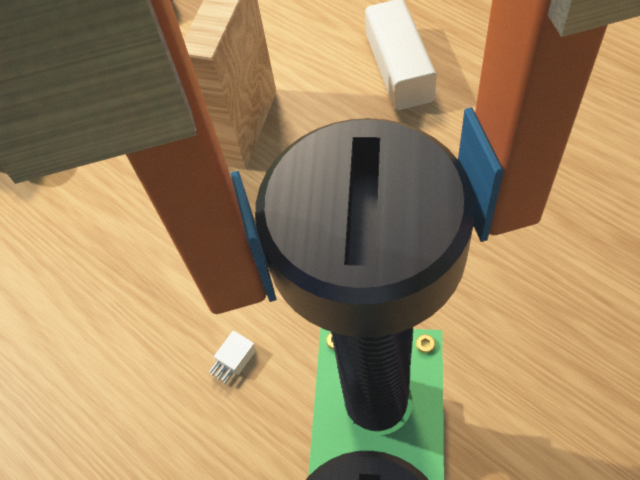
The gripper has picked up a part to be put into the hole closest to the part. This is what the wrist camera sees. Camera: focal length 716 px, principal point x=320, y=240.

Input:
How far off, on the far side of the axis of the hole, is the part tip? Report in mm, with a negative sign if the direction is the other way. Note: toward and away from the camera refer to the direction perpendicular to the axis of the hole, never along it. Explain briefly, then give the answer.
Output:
Tip at x=376, y=401, hole at x=378, y=400
Gap along the axis ≈ 0.2 mm
Pushed straight in, it lands at x=376, y=401
Its miss has a component of 0.2 px nearer to the camera
Scale that way ≈ 3.15 px/mm
Offset = 0.2 / 3.15 = 0.1 mm
Answer: -0.1
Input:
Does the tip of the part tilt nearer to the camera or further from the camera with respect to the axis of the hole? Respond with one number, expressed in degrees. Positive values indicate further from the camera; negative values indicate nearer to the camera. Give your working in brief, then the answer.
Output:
If it were straight, the part would be seen about 17° from end-on
It's seen about 17° from end-on
Its top leans 17 - 17 = 0°
Answer: 0
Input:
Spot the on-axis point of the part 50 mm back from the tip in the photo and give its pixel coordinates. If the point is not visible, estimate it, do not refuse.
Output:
x=372, y=341
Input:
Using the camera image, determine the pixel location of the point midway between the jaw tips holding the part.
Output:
x=368, y=240
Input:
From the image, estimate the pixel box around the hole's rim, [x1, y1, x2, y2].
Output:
[344, 368, 412, 434]
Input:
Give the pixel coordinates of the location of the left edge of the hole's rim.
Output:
x=344, y=402
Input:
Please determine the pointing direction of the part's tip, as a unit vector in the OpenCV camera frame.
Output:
[0.09, 0.49, 0.86]
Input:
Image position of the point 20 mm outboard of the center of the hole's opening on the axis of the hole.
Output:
x=376, y=379
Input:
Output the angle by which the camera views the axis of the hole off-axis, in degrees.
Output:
17 degrees
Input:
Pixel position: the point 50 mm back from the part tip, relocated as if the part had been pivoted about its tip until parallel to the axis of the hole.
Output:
x=372, y=339
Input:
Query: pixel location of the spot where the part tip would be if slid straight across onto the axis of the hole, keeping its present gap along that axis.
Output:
x=378, y=400
